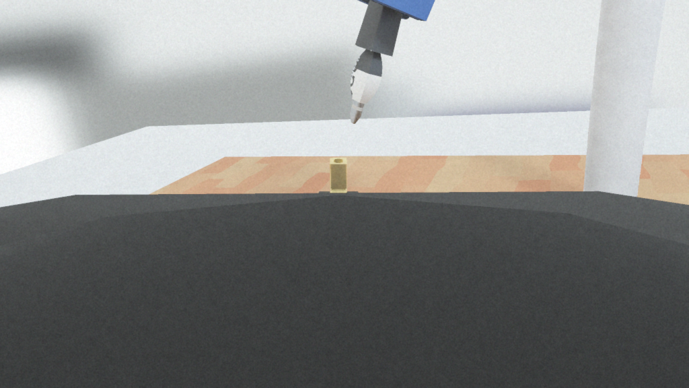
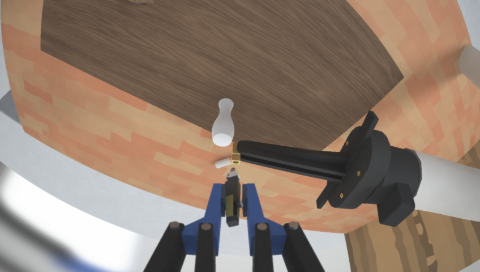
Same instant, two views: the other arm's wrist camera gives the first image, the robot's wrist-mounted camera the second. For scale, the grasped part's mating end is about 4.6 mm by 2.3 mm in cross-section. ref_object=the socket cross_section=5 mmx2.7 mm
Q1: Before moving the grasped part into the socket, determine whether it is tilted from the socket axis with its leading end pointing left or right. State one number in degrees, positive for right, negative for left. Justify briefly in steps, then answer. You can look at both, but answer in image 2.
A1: Leading end at [233, 167]
50 mm back along its center line: [232, 210]
If it were straight, that would be at [230, 222]
The difference has a component of 1.7 px right
At about 1.58 px/mm, that's 1.7 / 1.58 = 1.1 mm
Its back end leans asin(1.1 / 50) = 1° that way, so its leading end points left
Final answer: -1

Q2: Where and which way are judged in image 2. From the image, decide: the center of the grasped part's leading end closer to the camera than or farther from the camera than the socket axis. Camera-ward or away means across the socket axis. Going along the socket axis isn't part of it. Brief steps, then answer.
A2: Image 2: leading end at [233, 167], socket at [235, 162]
Image 1: leading end at [352, 123], socket at [338, 160]
Let g be the gap along the axis, d the offset away from image 2's camera, and s the offset to the right in image 2
s ≈ -2.2 mm
In image 2 it looks 4.7 mm out along the axis: 0.72 g + 0.69 d + 0.01 s = 4.7
In image 1 it looks 4.5 mm across the axis (right is positive): -1.0 d + 0.09 s = 4.5
Solving: g = 11.1 mm, d = -4.7 mm
Final answer: closer

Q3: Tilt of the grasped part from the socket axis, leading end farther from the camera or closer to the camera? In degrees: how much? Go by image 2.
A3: 15° farther
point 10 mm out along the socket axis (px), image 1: [338, 128]
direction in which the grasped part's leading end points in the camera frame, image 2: [0.00, -0.37, 0.93]
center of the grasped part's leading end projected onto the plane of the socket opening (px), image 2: [233, 158]
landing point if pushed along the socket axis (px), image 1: [352, 158]
